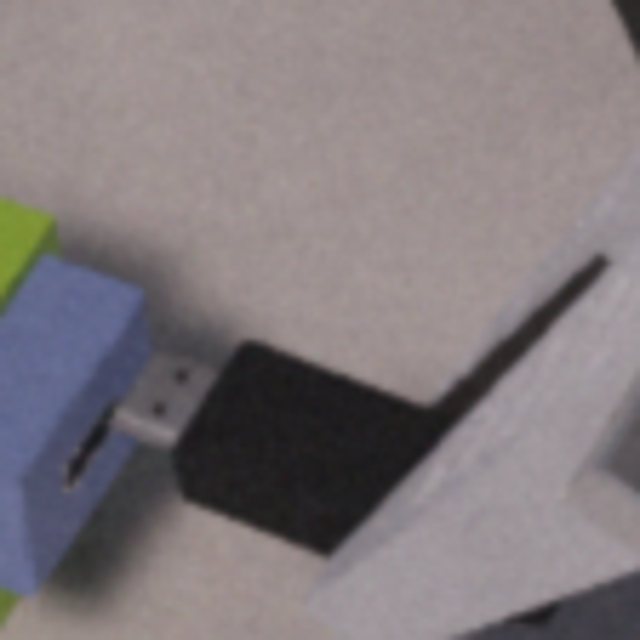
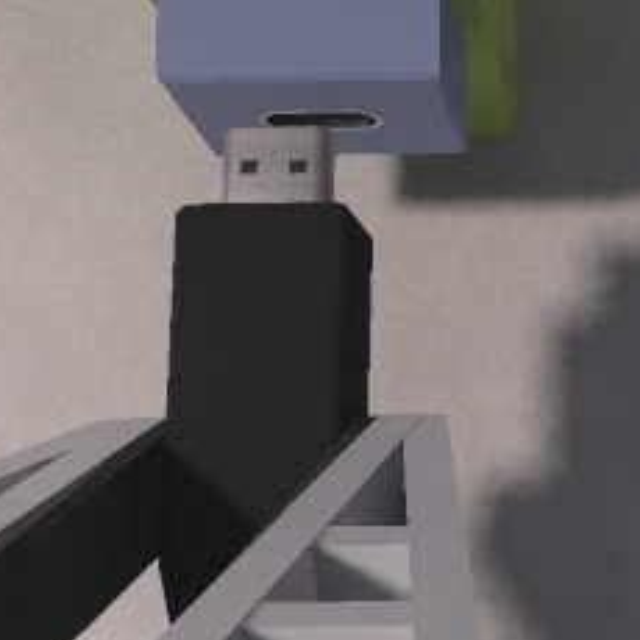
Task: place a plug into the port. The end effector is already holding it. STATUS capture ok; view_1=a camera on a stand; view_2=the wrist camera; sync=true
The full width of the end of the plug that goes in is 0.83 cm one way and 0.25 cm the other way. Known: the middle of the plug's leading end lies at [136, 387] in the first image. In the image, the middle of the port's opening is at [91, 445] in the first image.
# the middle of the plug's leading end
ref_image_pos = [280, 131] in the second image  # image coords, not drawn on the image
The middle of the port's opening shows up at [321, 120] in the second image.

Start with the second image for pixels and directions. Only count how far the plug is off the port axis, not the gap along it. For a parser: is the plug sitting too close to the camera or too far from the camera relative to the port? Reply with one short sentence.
It is too close to the camera.

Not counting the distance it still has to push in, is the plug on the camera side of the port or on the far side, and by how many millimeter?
On the camera side, 10.9 mm.

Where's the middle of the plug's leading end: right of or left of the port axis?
Left

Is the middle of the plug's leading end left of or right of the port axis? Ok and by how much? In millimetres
Left, 3.1 mm

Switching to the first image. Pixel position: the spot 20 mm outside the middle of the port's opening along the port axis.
[306, 525]

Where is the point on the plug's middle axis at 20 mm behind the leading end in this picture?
[353, 473]

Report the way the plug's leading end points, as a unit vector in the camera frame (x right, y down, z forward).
[-0.89, -0.33, 0.32]

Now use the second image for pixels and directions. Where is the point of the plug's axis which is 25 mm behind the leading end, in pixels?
[268, 454]

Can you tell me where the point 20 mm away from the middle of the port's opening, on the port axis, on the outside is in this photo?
[319, 354]

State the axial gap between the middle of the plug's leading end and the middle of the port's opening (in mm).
5.6 mm

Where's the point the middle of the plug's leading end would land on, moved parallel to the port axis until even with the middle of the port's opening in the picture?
[281, 61]

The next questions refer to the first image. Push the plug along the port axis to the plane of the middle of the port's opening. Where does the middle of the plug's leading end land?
[76, 365]

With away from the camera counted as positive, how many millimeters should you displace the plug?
9.7 mm

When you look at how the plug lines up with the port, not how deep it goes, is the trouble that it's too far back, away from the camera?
No
